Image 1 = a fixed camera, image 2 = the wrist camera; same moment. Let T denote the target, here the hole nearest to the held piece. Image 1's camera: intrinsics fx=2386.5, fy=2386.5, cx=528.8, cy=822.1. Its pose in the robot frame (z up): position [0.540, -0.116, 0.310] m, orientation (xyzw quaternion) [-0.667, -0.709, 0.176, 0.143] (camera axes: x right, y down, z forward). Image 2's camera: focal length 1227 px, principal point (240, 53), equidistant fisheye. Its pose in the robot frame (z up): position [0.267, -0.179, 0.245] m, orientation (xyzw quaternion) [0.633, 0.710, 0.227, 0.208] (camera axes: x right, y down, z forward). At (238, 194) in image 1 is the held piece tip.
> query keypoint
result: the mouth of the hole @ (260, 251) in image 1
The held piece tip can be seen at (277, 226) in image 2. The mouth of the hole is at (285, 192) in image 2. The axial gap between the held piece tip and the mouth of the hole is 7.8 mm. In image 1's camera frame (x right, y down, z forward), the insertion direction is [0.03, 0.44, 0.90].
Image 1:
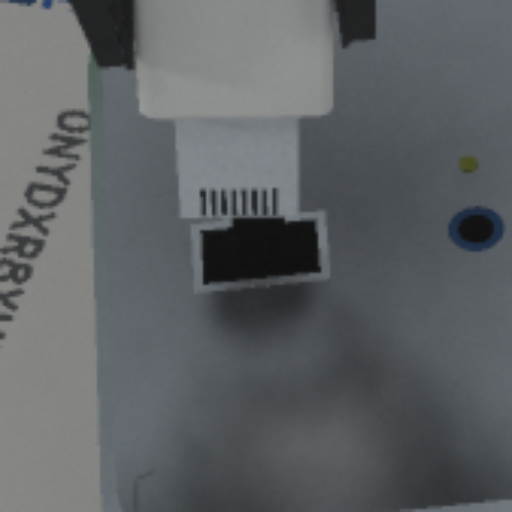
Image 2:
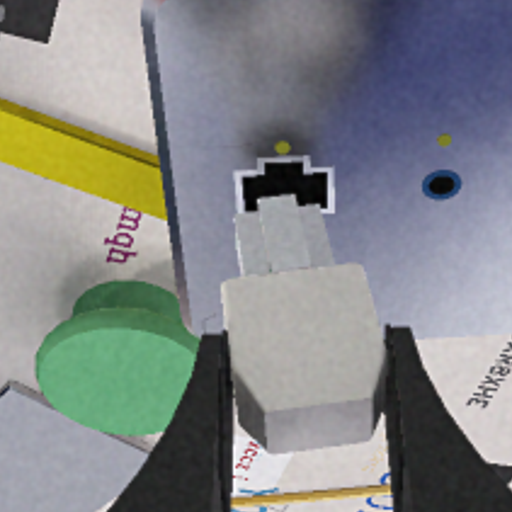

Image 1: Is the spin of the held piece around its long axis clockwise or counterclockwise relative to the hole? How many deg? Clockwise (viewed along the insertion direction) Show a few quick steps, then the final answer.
Across its tip, its midline runs from (179, 195) to (296, 193)
Matched to the hole, that would run from (179, 195) to (296, 193)
So it's rolled about 0°
Answer: 0°
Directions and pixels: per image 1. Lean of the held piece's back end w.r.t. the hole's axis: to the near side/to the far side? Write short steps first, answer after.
Tip at (238, 194)
20 mm back along its center line: (233, 36)
If it were straight, that would be at (207, 47)
The difference has a component of 8.4 px to the far side
At about 8.09 px/mm, that's 8.4 / 8.09 = 1.0 mm
Its back end leans asin(1.0 / 20) = 3° that way, so its tip points to the near side
Answer: far side
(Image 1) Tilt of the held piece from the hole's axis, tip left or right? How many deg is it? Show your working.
Tip at (238, 194)
20 mm back along its center line: (233, 36)
If it were straight, that would be at (207, 47)
The difference has a component of 27.5 px right
At about 10.84 px/mm, that's 27.5 / 10.84 = 2.5 mm
Its back end leans asin(2.5 / 20) = 7° that way, so its tip points left
Answer: left, 7°
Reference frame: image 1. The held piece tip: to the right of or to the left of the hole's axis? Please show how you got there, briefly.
Tip at (238, 194), hole at (260, 251)
Gap along the axis ≈ 7.8 mm
Pushed straight in, it lands at (249, 246)
Its miss has a component of 9.9 px left
Scale that way ≈ 9.76 px/mm
Offset = 9.9 / 9.76 = 1.0 mm
Answer: left
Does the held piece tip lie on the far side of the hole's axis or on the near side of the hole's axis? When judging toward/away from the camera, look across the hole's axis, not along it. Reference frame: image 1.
far side
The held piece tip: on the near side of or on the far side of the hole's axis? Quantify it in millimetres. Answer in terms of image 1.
far side, 1.0 mm
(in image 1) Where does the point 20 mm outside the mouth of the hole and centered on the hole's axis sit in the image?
(232, 114)
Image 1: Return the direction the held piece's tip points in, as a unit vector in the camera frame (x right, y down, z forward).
[-0.08, 0.51, 0.86]
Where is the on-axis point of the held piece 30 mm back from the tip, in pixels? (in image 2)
(311, 387)
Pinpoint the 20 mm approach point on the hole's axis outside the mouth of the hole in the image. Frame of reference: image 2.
(287, 296)
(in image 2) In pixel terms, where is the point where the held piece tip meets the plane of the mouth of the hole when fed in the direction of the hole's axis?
(276, 188)
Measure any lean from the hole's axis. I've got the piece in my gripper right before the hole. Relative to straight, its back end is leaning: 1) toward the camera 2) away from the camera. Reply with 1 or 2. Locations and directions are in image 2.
1
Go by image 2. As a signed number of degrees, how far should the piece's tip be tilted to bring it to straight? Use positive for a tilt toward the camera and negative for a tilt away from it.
+4°
